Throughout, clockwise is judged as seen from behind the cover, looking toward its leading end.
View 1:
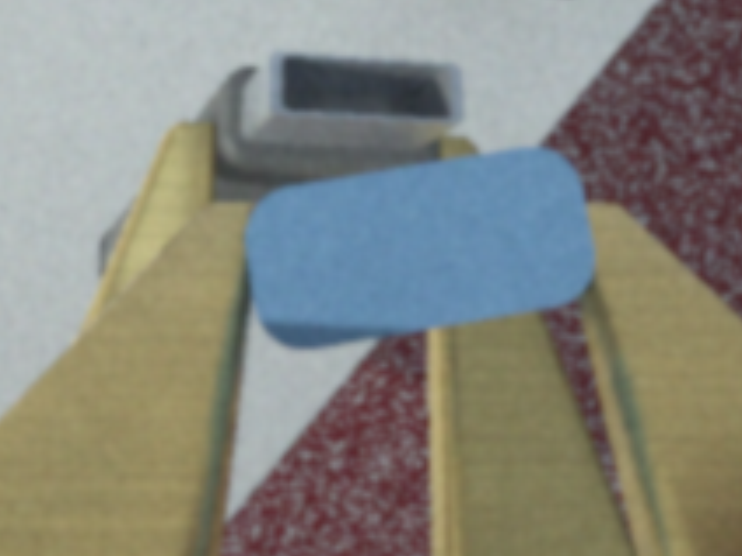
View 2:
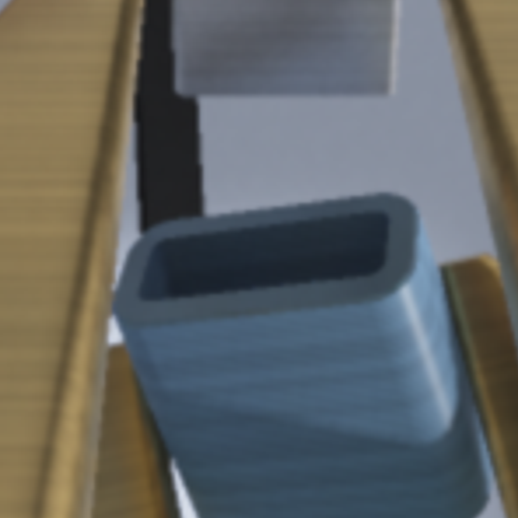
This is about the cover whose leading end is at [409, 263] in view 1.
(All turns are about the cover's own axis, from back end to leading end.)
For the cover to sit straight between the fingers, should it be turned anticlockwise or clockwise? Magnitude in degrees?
clockwise, 10°
